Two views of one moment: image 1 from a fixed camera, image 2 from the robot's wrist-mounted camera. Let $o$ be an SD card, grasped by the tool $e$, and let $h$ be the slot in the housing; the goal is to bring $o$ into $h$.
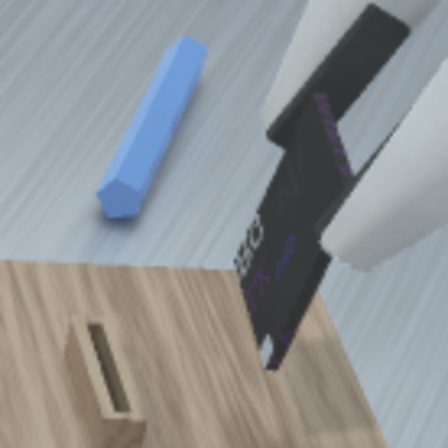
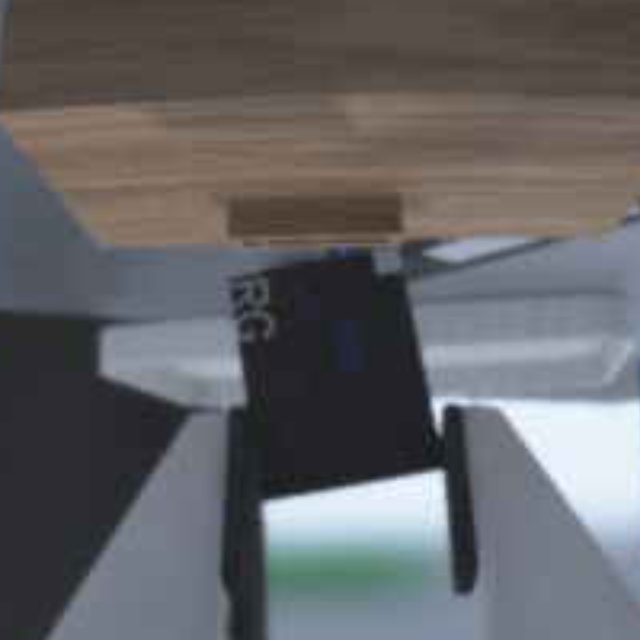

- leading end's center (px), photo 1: [254, 316]
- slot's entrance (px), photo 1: [108, 366]
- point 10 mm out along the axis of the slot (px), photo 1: [118, 307]
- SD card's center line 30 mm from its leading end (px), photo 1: [331, 154]
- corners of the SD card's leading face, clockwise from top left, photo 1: [232, 263], [246, 265], [277, 372], [263, 370]
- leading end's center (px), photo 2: [313, 263]
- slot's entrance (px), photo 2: [315, 241]
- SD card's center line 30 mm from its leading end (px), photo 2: [351, 470]
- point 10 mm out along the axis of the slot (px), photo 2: [316, 301]
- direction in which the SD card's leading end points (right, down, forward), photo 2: [-0.18, -0.93, 0.32]
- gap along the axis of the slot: 9.3 mm
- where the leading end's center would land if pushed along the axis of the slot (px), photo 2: [312, 200]
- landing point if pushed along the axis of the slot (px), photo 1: [243, 371]
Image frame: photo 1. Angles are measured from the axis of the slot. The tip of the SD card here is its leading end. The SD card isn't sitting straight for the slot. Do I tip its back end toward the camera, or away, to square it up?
Away
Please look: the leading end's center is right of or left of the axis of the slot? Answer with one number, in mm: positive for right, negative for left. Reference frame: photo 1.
+19.2
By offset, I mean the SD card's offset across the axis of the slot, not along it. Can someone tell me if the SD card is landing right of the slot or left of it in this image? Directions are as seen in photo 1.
It's landing right of it.
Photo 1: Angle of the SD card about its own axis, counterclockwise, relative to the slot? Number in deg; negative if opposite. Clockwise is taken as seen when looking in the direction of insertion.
+1
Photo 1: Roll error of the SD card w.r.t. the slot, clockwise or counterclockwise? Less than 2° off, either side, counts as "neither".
neither
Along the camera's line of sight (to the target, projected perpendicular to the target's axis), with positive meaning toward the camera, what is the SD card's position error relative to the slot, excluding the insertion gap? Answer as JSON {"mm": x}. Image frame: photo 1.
{"mm": -5.8}
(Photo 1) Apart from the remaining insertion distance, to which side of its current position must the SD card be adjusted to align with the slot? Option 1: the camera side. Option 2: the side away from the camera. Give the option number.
1
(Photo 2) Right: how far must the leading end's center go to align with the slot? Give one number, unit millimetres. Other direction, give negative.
+0.3
